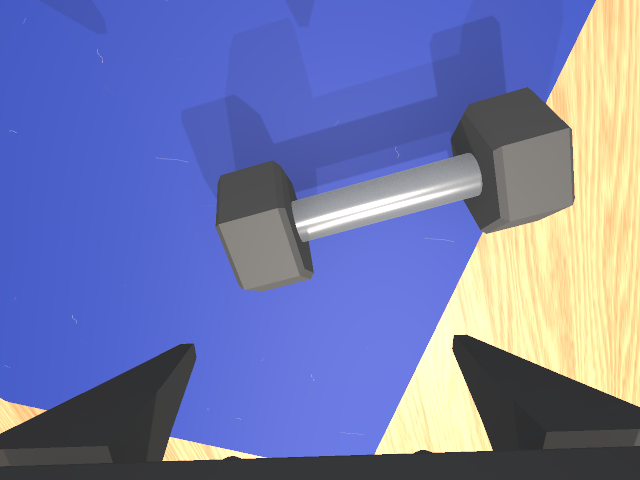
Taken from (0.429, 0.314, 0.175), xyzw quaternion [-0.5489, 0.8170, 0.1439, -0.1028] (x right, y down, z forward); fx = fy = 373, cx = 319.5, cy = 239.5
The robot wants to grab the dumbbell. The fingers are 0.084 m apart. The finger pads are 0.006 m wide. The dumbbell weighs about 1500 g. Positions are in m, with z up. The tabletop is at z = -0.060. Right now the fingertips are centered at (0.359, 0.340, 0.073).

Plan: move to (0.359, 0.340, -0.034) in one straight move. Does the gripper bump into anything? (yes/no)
yes

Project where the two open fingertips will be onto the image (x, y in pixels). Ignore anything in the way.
(249, 237) and (391, 233)

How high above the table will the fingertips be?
0.026 m
